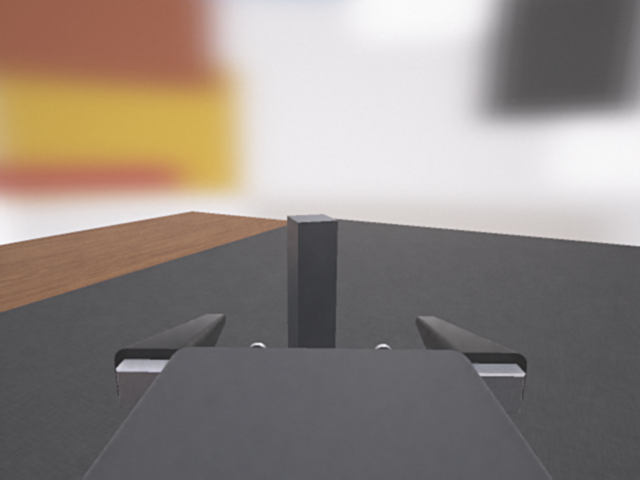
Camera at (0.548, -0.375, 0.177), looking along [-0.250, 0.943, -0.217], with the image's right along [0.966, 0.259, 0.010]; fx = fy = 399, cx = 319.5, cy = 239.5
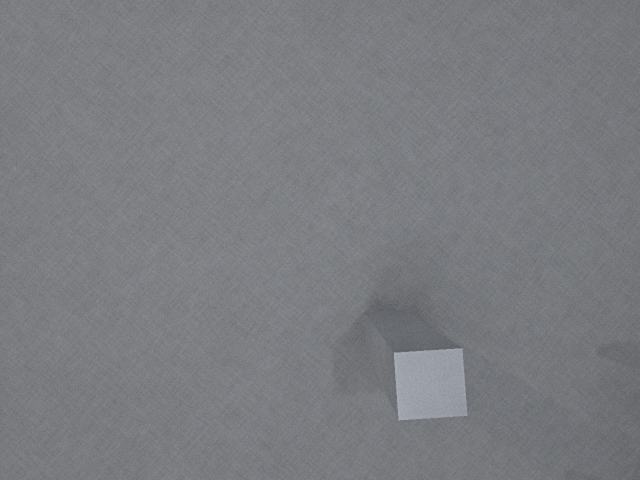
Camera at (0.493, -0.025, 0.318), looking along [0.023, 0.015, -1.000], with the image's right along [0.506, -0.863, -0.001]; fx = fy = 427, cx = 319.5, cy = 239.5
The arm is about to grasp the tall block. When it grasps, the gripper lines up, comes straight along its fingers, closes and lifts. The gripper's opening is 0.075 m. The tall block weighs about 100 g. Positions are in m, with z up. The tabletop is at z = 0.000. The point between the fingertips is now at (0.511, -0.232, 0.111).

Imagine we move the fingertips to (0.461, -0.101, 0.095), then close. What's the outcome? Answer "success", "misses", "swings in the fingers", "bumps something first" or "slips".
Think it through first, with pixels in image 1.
Open fingertips: (250, 261) and (351, 262)
Their height above the table: 0.095 m
Way in: clear.
The fingers overlap it by 0.016 m from their tips.
Width at the pads: 0.033 m
Once gripped, the pads press on it about 10° from head-on.
Weight: about 100 g
Center of mass: (311, 300)
The pads can hold that.
Answer: success

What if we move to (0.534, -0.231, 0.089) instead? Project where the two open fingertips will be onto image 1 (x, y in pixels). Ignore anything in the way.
(282, 378) and (471, 380)

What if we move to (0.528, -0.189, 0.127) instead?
(299, 257) and (456, 259)

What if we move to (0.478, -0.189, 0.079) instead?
(212, 336) and (351, 338)

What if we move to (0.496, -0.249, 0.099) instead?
(170, 363) and (371, 366)

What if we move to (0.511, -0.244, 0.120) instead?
(208, 309) and (416, 312)

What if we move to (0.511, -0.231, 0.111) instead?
(227, 317) and (415, 319)

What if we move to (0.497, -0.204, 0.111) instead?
(227, 291) and (387, 293)

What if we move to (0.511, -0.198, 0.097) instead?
(261, 318) and (416, 319)
